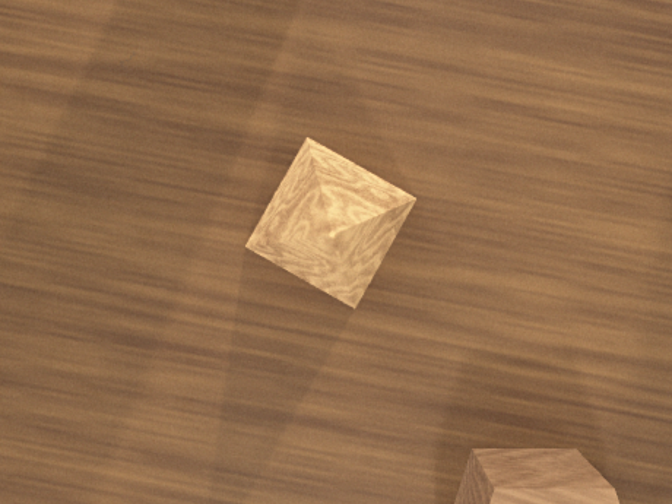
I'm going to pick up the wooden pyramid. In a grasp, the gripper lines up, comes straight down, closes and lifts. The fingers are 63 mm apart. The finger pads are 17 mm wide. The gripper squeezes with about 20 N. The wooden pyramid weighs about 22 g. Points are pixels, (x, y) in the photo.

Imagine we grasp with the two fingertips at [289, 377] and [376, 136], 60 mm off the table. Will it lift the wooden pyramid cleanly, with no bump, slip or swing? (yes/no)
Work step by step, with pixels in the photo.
Way in: clear.
Between the pads: nothing. They close 4 mm short of it.
Answer: no
